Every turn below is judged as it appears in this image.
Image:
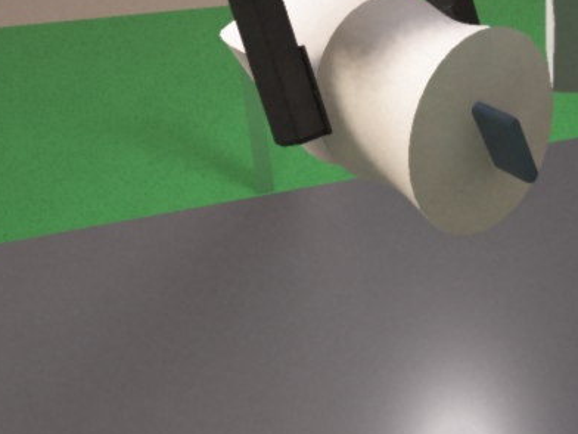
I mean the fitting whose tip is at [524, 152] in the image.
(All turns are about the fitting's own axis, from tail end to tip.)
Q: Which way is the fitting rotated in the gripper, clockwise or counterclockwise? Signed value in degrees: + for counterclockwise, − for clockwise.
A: 27

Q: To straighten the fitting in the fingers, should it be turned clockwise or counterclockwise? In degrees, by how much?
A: Clockwise, 27 degrees
